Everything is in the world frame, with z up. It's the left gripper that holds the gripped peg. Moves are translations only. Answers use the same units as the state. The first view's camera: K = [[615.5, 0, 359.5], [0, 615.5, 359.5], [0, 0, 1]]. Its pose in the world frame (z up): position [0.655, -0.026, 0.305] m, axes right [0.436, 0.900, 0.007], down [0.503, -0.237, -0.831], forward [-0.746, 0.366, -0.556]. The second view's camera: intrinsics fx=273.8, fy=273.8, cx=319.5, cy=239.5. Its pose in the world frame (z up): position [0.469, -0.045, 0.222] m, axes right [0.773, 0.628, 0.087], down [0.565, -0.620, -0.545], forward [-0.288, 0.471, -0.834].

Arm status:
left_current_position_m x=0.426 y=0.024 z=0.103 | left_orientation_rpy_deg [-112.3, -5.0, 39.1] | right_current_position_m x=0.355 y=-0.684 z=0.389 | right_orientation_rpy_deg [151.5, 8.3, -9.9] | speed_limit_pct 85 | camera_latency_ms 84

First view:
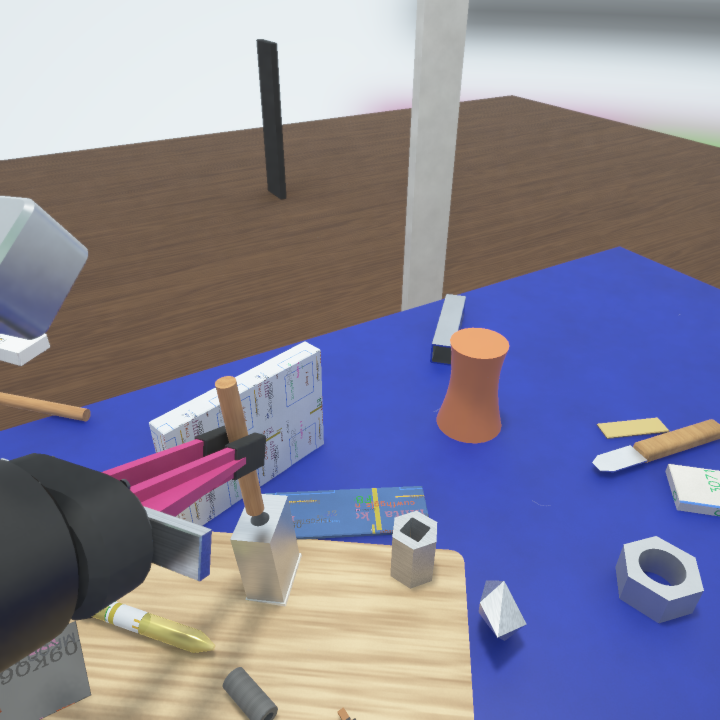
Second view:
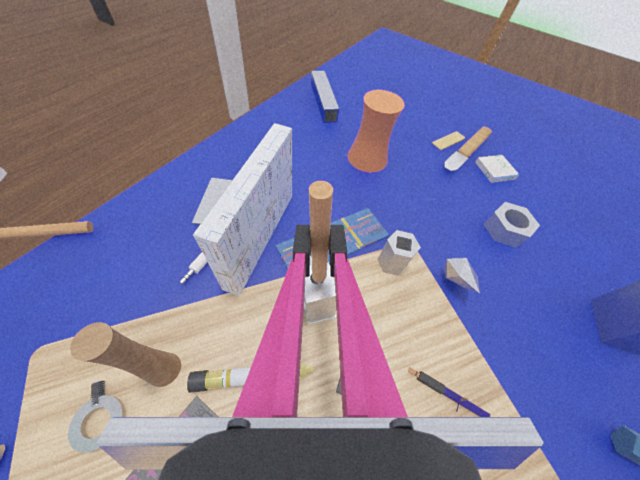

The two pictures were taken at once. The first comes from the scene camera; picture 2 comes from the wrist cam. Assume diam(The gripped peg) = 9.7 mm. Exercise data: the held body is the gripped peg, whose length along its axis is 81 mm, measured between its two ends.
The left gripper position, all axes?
x=0.426 y=0.024 z=0.103
